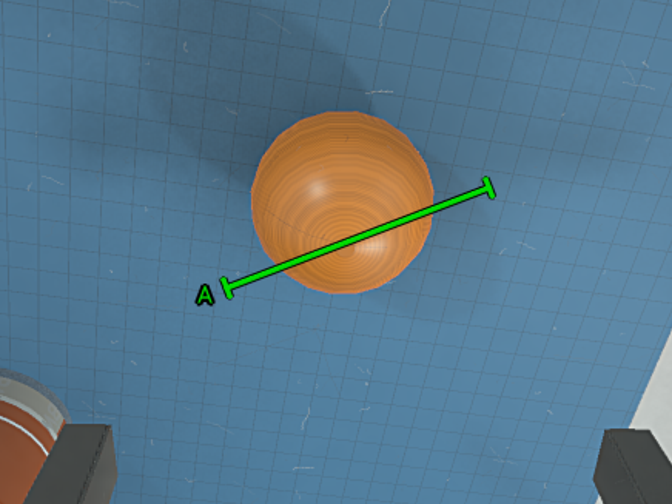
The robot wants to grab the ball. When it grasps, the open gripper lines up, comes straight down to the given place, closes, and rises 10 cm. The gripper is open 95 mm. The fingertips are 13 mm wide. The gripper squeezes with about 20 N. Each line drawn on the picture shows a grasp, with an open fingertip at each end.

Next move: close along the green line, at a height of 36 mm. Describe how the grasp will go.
It's held firmly, and lifts cleanly.
